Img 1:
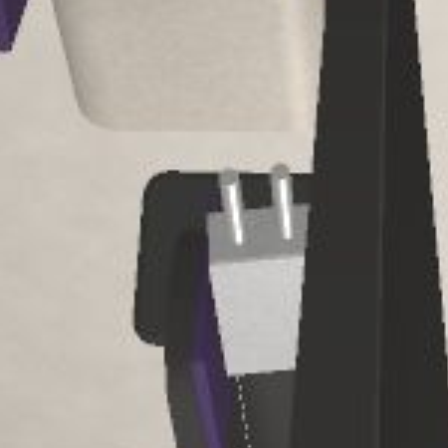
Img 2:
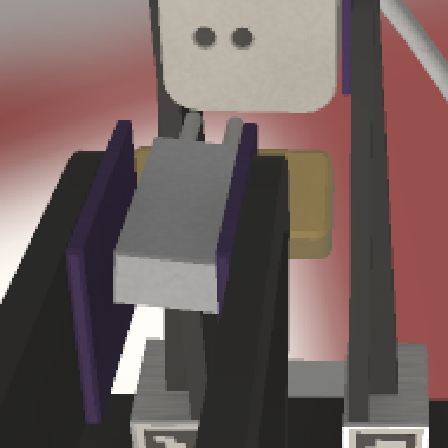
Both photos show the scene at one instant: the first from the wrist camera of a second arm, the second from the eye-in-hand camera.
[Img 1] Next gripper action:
Twist the held part 6.2° counterclockwise, as seen from its back end. Shift the held part 2 mm right and 3 mm farther from the camera. Then push it straight in.

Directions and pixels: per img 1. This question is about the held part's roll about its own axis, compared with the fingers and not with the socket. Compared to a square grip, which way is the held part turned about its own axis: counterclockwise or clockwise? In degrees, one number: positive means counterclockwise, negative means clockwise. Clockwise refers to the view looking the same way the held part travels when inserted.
-6.2

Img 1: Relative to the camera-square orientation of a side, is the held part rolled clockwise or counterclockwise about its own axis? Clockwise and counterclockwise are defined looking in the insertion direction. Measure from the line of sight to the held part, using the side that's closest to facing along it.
Counterclockwise
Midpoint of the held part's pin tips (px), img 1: (254, 174)
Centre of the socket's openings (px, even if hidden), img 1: (252, 31)
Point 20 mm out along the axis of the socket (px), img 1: (267, 153)
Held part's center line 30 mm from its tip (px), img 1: (273, 323)
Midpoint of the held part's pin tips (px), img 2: (214, 121)
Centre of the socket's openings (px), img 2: (223, 37)
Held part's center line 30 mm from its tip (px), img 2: (178, 255)
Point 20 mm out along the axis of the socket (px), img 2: (204, 102)
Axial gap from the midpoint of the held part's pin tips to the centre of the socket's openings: 19 mm
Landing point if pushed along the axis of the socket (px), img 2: (231, 56)
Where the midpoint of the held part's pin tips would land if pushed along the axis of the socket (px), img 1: (239, 55)
